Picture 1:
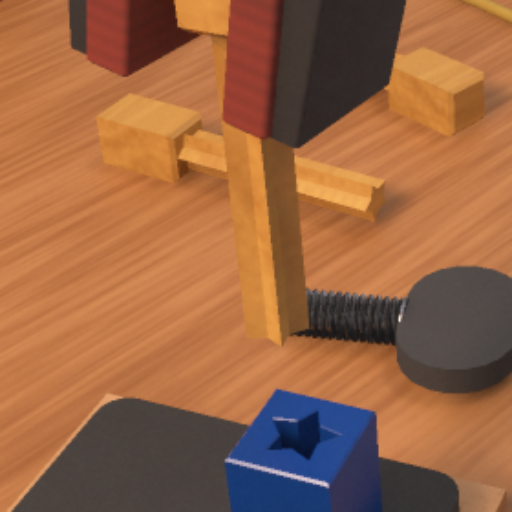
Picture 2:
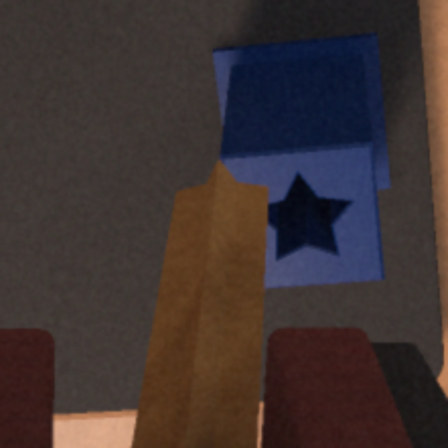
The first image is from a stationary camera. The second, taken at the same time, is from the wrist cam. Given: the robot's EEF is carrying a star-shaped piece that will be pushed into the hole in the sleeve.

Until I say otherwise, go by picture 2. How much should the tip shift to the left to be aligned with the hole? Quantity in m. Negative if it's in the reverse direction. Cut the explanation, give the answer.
-0.0084
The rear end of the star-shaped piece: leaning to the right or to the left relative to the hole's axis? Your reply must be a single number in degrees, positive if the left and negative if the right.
0
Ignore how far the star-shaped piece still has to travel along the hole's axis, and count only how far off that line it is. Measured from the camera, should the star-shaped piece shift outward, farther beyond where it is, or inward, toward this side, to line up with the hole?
Outward
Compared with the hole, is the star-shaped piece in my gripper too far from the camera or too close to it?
It's too close to the camera.
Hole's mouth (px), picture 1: (301, 434)
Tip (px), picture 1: (276, 327)
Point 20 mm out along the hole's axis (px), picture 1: (290, 324)
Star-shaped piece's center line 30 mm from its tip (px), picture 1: (258, 153)
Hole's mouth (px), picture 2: (303, 219)
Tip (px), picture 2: (223, 202)
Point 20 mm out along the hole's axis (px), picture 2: (304, 317)
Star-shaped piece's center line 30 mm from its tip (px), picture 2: (205, 372)
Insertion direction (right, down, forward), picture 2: [0.10, -0.40, 0.91]
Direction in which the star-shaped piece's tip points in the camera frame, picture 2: [0.10, -0.40, 0.91]
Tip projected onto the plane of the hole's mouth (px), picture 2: (228, 153)
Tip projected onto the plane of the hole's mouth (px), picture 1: (282, 387)
